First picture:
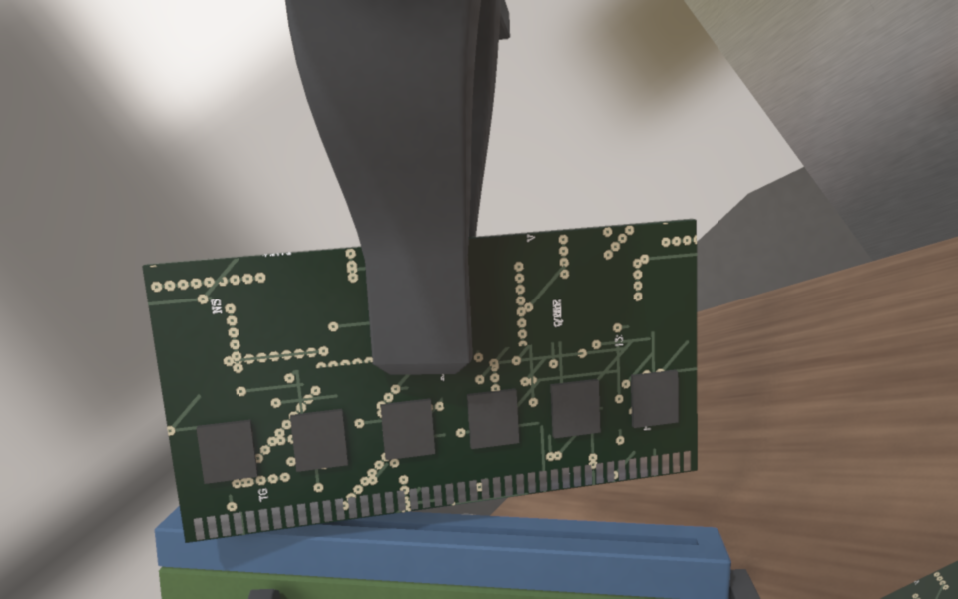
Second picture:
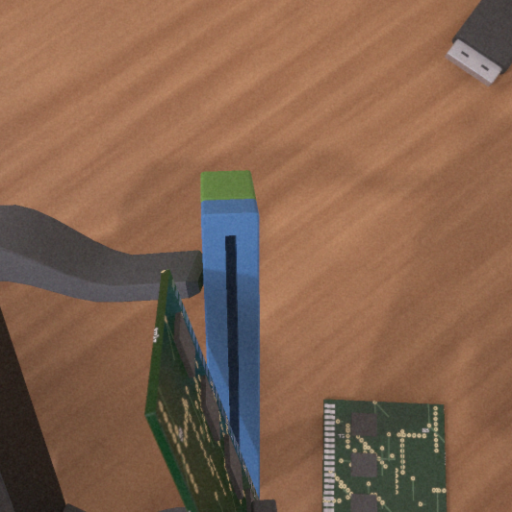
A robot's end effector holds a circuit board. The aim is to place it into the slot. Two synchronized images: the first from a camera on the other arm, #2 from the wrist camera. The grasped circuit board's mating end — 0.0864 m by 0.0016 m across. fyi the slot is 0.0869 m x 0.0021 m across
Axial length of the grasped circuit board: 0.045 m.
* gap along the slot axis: 4.8 mm
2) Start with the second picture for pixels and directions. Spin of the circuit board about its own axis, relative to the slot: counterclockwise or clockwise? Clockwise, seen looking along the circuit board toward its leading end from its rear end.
counterclockwise
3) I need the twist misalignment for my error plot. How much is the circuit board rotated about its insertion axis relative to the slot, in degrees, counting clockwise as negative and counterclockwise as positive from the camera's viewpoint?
16°
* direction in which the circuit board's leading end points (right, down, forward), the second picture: [-0.02, -0.37, 0.93]
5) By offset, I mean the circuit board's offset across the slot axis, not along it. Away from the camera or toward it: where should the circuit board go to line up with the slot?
Toward it
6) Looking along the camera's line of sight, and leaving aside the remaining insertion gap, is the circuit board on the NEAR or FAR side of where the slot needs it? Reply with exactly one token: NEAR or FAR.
FAR
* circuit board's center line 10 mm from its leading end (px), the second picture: [236, 478]
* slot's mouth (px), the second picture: [234, 416]
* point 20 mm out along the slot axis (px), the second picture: [239, 487]
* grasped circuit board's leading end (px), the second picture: [234, 445]
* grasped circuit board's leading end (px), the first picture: [454, 503]
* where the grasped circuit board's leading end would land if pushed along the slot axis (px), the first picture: [455, 529]
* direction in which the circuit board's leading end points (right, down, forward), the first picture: [0.06, 0.98, 0.20]
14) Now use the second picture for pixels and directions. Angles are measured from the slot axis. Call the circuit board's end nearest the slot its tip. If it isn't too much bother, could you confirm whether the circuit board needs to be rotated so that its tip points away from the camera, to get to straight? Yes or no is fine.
No
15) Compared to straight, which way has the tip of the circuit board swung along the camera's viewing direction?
Away from the camera
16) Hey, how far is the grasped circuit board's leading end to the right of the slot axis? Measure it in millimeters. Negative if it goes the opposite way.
-0.4
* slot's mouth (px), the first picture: [435, 527]
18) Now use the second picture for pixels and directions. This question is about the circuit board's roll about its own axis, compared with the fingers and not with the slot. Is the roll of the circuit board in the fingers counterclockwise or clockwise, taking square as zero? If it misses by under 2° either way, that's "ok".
counterclockwise
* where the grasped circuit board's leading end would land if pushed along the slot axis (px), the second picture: [233, 429]
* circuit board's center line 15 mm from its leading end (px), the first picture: [448, 419]
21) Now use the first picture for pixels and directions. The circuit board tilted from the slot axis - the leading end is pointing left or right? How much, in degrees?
3° right
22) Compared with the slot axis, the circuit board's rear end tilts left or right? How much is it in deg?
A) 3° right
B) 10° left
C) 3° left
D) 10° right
C
